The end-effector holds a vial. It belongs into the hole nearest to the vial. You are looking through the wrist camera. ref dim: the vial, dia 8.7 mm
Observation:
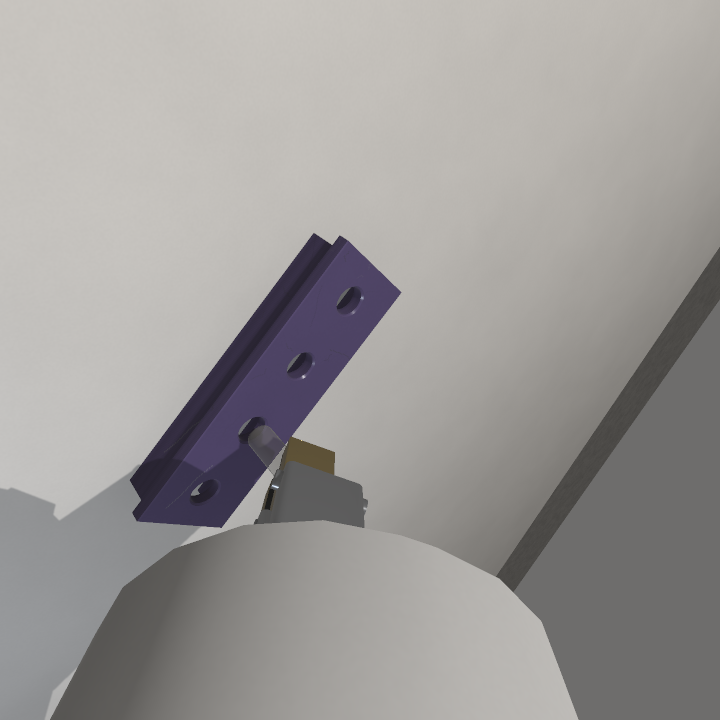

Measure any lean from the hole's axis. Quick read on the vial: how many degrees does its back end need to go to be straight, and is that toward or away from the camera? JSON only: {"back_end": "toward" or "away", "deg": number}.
{"back_end": "toward", "deg": 5.2}
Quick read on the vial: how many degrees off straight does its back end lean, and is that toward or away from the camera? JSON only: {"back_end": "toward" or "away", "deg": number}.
{"back_end": "away", "deg": 5.2}
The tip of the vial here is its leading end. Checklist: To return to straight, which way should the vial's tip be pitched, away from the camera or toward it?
The tip should be pitched 5.2° away from the camera.
